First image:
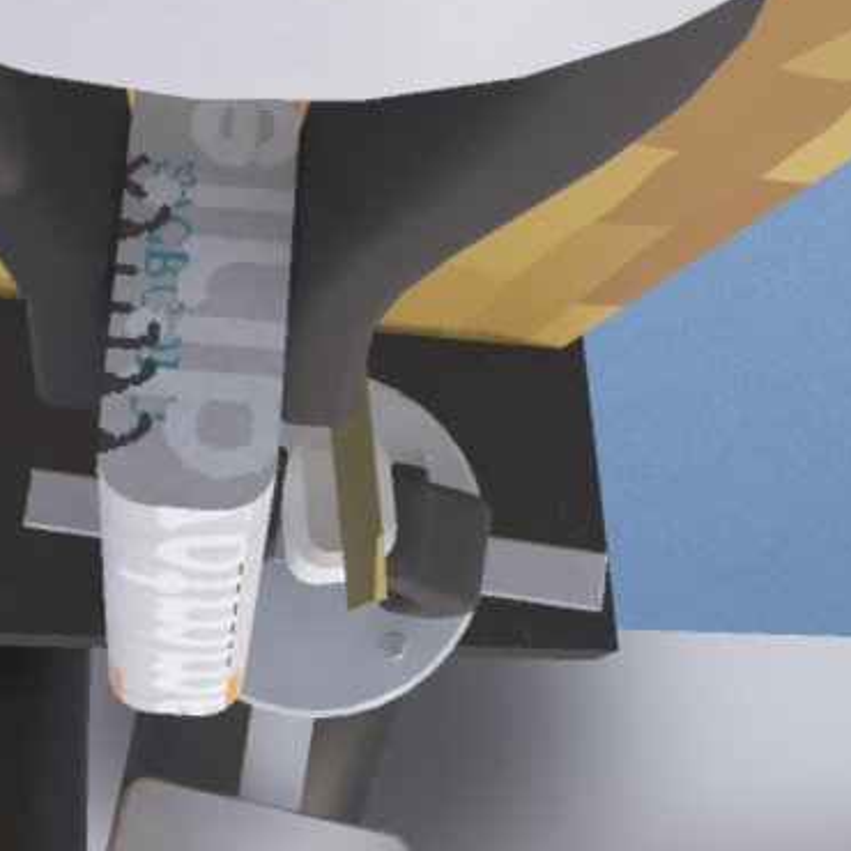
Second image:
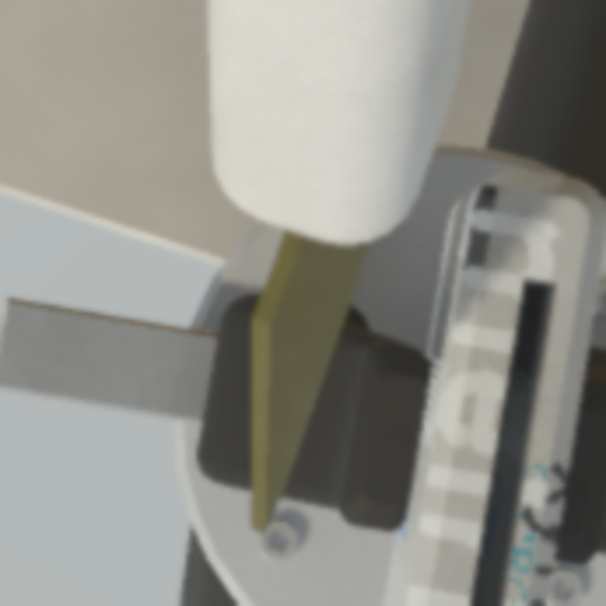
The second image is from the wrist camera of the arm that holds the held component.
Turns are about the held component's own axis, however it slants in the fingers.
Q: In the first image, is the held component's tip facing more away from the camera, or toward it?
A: Toward

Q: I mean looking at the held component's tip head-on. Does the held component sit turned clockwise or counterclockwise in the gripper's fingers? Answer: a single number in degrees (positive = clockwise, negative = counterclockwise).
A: -14
